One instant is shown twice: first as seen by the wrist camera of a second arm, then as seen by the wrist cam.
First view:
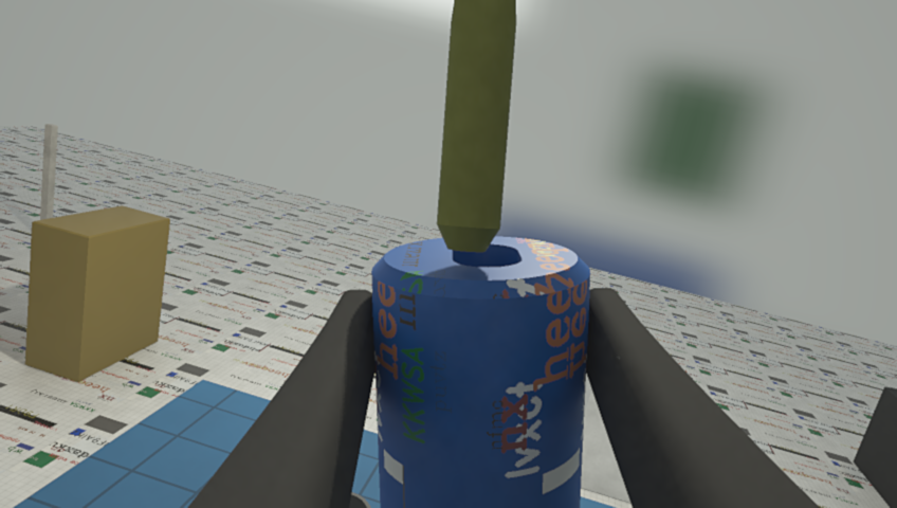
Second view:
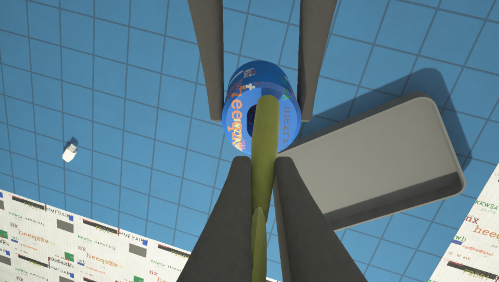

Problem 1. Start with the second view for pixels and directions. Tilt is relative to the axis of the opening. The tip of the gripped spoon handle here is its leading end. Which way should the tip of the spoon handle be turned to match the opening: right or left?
Left
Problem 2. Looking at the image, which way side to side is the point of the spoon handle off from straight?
Right
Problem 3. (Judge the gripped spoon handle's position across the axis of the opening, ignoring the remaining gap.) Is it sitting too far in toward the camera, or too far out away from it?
Too far in toward the camera
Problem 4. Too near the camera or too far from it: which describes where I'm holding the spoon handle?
Too near the camera.
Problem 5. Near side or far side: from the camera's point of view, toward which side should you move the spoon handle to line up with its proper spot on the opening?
Far side
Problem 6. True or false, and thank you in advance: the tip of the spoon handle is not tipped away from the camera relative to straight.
True
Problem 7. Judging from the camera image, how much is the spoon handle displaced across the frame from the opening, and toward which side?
4.8 mm toward the right
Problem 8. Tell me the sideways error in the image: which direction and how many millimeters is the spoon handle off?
Right, 4.8 mm
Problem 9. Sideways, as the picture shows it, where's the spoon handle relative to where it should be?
Too far right
